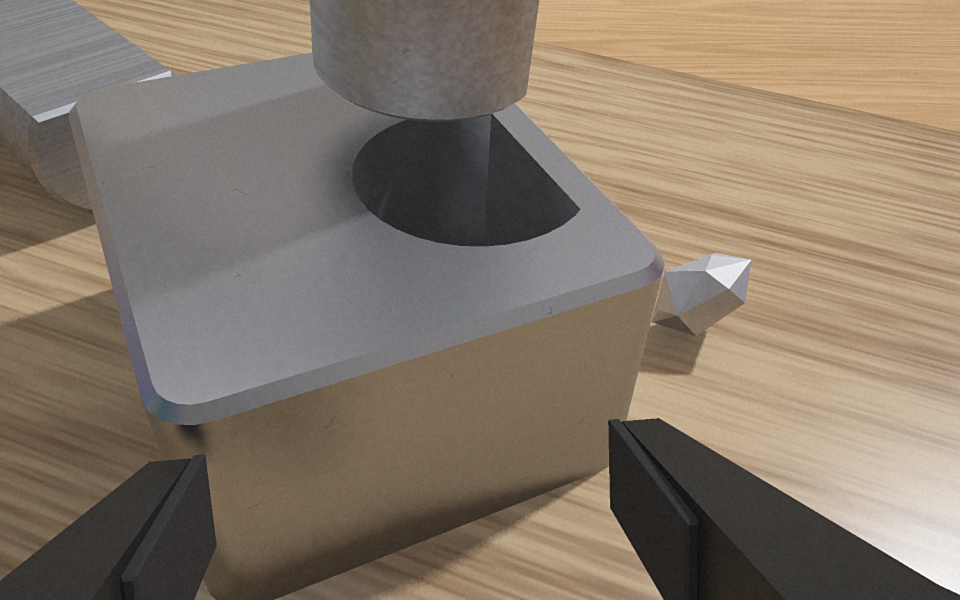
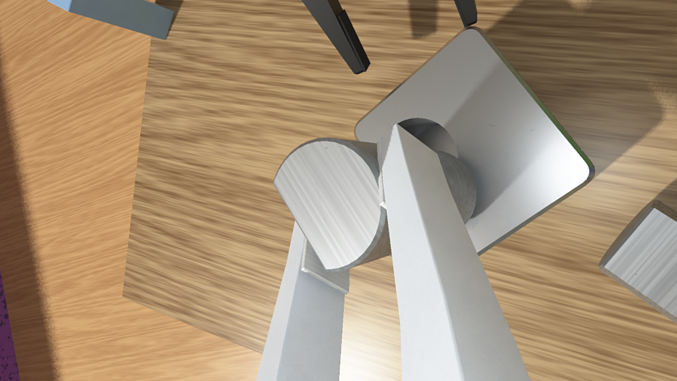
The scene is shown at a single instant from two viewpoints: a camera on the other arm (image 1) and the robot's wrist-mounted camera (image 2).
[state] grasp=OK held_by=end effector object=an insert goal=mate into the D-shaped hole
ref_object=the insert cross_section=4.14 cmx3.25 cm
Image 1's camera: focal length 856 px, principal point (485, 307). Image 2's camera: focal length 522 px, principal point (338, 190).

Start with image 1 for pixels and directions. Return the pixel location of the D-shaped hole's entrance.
(472, 171)
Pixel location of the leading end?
(426, 64)
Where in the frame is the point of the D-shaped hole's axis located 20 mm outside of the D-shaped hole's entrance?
(476, 67)
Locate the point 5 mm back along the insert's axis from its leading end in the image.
(428, 39)
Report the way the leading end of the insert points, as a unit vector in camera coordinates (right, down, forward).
[-0.09, 0.72, 0.69]
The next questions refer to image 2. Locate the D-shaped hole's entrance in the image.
(415, 160)
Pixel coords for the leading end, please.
(433, 194)
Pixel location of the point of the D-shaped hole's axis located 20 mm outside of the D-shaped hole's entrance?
(402, 159)
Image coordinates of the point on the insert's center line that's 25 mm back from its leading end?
(413, 196)
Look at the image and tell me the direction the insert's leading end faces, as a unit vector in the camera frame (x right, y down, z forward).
[0.49, -0.03, 0.87]
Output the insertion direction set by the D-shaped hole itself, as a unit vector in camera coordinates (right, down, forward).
[0.45, -0.03, 0.89]
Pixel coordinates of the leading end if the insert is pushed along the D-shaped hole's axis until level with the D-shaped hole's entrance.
(439, 193)
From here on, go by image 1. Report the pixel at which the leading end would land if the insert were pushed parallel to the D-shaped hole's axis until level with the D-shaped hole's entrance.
(426, 116)
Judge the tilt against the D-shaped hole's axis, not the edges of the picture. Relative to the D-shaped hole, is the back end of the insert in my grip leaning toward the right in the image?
Yes
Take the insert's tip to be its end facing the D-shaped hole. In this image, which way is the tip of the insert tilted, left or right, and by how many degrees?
Left, 3 degrees
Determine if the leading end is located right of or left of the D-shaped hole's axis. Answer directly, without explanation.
left
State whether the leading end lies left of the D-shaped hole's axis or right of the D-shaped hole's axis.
left
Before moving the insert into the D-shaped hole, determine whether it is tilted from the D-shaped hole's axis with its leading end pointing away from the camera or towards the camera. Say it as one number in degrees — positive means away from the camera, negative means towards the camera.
1
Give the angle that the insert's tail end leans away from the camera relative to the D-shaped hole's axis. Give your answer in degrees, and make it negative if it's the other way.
-1
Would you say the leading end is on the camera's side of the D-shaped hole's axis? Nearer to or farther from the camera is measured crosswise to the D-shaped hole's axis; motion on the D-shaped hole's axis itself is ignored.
no
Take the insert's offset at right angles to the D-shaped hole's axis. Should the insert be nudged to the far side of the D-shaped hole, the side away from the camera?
No
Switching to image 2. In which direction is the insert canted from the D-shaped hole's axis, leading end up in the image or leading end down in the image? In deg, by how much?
1° down
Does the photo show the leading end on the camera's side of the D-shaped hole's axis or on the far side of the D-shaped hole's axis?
camera's side
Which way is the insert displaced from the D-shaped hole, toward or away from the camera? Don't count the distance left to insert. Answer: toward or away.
toward
